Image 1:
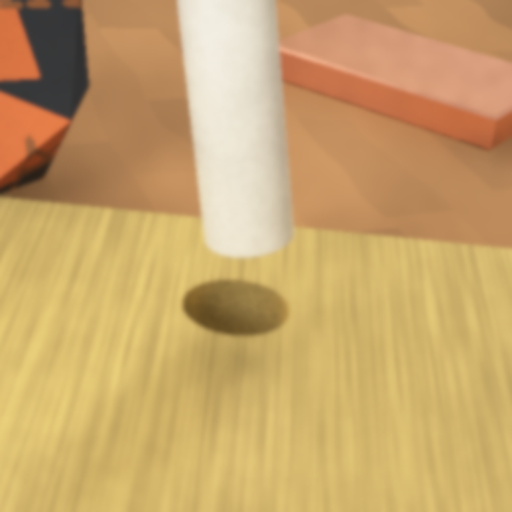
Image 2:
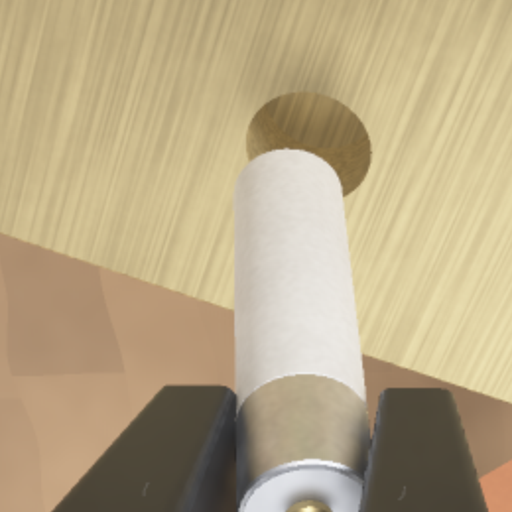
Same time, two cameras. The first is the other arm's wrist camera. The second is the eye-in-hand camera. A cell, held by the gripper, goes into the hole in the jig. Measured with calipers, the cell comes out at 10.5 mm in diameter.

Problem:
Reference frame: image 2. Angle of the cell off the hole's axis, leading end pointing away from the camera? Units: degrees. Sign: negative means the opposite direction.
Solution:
-1
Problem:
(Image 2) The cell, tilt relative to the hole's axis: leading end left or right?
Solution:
Left
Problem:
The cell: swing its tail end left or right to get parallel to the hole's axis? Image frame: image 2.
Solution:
Left
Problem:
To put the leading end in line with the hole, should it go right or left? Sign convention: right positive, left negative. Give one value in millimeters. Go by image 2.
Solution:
+1
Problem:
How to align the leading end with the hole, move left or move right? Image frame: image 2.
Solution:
Right
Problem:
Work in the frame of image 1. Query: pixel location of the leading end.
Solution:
(249, 238)
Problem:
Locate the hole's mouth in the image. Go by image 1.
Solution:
(235, 306)
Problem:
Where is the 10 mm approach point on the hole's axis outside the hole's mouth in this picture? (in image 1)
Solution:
(243, 233)
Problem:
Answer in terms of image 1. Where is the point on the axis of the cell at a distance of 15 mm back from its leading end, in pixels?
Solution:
(238, 120)
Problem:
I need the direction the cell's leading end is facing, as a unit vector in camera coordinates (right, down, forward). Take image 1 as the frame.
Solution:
[0.10, 0.89, 0.45]
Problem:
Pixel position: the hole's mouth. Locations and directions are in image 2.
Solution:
(308, 149)
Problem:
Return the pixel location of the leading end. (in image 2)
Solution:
(288, 193)
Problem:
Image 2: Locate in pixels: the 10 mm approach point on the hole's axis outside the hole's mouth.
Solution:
(296, 196)
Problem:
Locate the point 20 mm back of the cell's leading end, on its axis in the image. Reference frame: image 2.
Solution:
(295, 317)
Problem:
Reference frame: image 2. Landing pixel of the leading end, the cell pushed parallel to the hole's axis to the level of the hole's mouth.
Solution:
(300, 149)
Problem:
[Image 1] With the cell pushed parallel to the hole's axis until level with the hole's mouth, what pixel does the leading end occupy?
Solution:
(242, 305)
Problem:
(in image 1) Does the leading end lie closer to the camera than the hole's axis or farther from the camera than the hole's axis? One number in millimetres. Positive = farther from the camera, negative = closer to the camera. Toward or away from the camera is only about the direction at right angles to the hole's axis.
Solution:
0
